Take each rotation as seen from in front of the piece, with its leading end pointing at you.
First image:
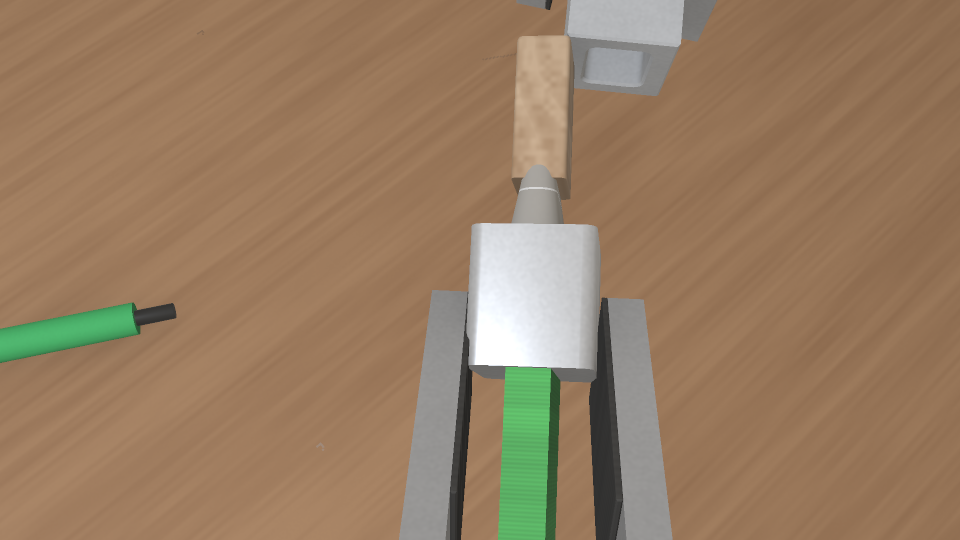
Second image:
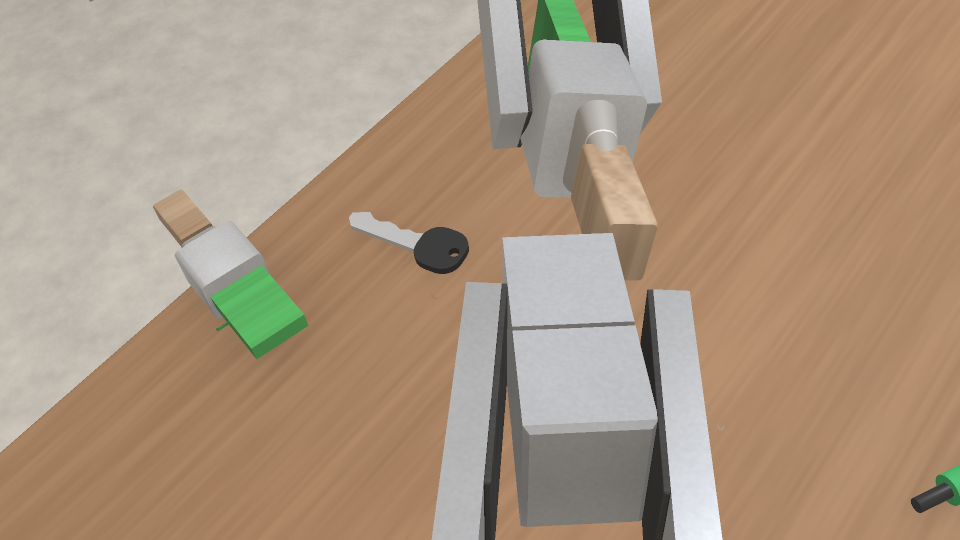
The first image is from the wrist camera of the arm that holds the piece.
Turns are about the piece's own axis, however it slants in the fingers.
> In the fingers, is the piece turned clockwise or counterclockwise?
clockwise
